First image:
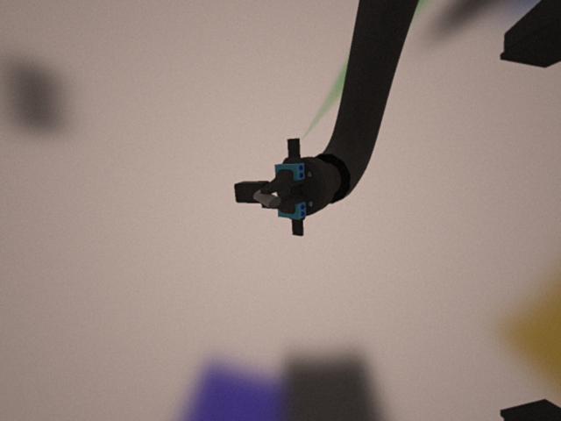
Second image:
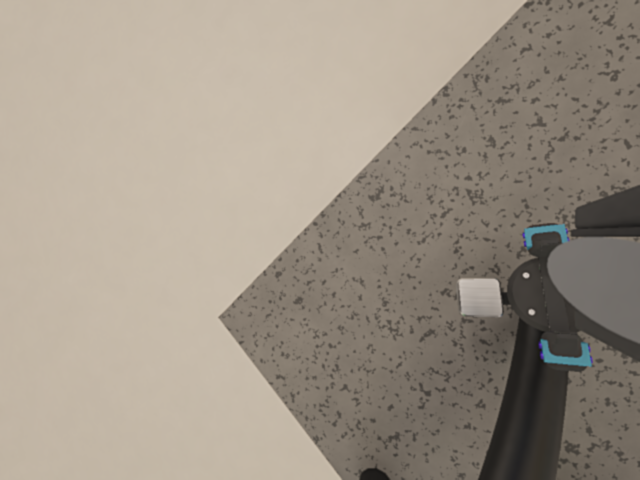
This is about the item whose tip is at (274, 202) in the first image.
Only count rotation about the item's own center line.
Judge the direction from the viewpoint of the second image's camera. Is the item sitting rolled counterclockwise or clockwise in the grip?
clockwise

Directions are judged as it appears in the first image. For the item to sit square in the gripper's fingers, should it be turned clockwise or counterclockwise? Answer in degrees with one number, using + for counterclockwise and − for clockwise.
-30

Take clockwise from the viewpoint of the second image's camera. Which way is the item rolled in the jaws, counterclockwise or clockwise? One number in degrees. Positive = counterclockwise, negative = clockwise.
-30

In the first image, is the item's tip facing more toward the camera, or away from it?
toward
